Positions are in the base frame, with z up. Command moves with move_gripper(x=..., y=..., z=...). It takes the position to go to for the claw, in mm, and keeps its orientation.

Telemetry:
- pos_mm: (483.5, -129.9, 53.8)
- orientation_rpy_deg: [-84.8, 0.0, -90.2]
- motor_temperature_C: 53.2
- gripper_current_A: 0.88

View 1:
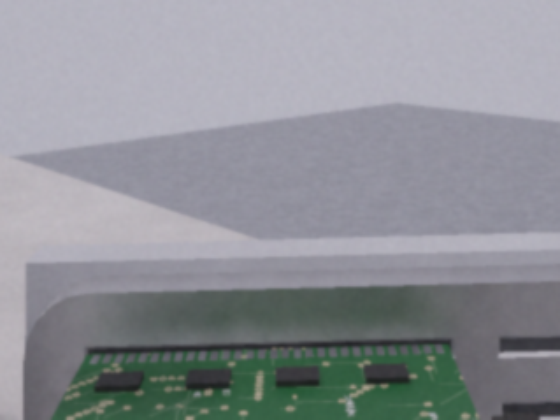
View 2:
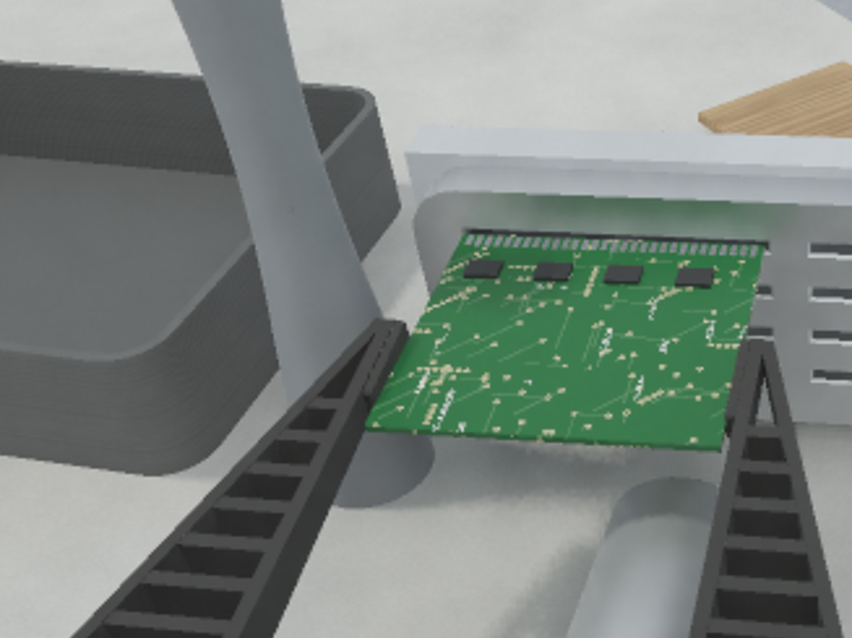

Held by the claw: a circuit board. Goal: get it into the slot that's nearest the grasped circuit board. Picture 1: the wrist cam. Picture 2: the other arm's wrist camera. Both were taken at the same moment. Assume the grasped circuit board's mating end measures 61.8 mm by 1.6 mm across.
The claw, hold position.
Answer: move_gripper(x=483.5, y=-129.9, z=53.8)
